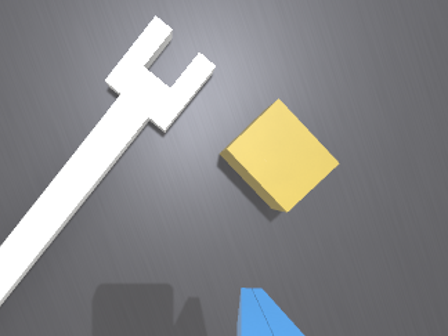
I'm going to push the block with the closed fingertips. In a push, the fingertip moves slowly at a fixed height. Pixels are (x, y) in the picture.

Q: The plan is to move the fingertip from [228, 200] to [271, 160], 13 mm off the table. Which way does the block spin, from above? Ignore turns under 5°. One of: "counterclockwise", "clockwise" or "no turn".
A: no turn
